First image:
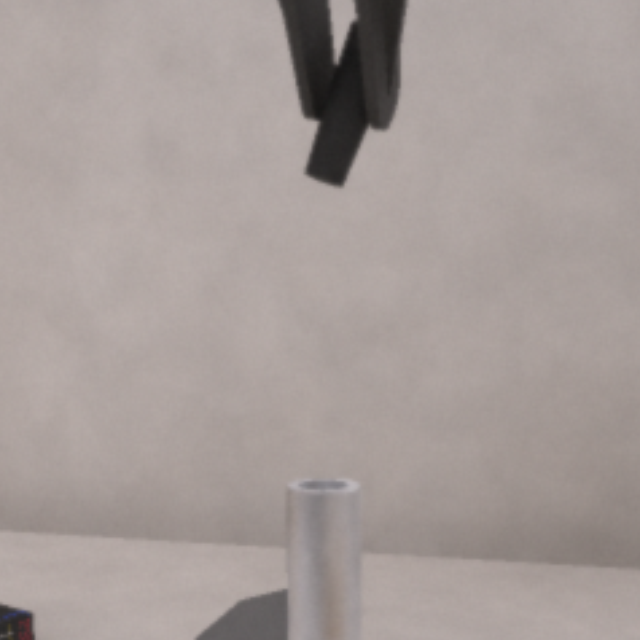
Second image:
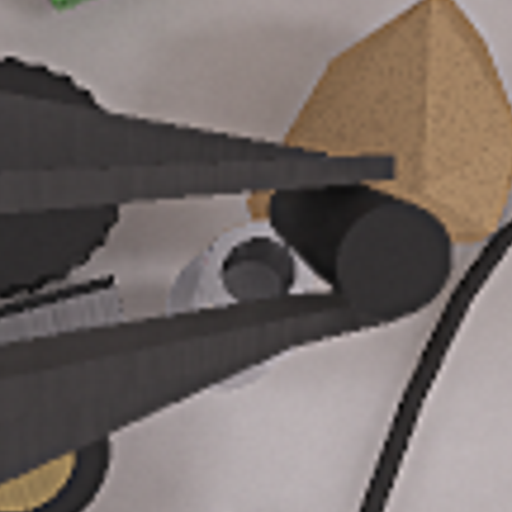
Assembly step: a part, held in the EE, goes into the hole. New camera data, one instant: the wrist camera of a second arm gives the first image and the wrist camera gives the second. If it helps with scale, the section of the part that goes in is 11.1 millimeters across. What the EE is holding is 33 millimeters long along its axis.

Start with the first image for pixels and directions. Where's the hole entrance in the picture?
[323, 484]
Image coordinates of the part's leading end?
[323, 180]
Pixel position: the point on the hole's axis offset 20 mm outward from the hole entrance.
[322, 399]
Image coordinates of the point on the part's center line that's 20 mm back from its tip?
[354, 92]
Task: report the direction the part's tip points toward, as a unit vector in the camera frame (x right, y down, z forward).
[-0.34, 0.93, 0.12]
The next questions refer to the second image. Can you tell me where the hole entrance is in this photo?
[259, 271]
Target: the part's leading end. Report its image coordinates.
[307, 208]
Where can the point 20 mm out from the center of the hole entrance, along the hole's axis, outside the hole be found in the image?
[267, 257]
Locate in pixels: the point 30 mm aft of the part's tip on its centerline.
[385, 254]
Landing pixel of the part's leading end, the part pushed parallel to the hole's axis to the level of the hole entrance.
[270, 272]
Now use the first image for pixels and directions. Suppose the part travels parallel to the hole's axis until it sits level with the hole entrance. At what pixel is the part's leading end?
[326, 483]
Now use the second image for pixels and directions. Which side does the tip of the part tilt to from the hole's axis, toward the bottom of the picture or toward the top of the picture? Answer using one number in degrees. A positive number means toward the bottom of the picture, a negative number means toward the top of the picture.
-17
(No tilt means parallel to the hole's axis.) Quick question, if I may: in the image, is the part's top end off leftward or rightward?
It is off 12° rightward.
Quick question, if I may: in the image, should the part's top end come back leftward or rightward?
It should come back 12° leftward.
